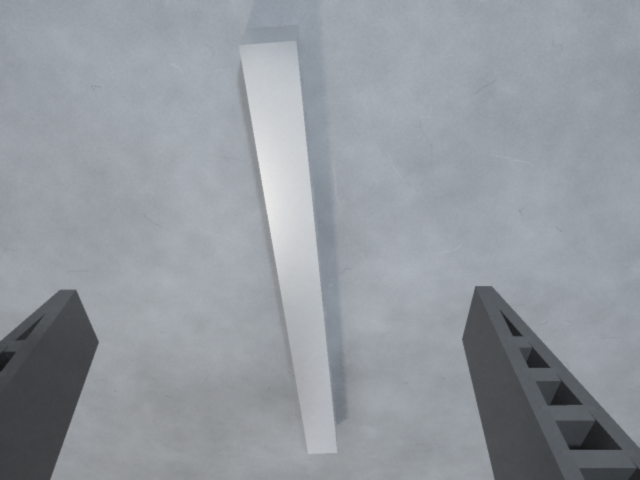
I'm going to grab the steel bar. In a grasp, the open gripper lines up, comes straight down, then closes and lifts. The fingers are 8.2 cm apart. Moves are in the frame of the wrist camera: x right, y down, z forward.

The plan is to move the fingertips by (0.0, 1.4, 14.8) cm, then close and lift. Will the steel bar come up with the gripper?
Yes

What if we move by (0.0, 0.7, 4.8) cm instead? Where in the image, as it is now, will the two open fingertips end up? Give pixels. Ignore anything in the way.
(159, 316) and (422, 313)

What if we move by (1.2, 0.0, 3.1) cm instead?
(182, 299) and (477, 297)

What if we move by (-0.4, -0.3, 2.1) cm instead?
(111, 293) and (429, 291)
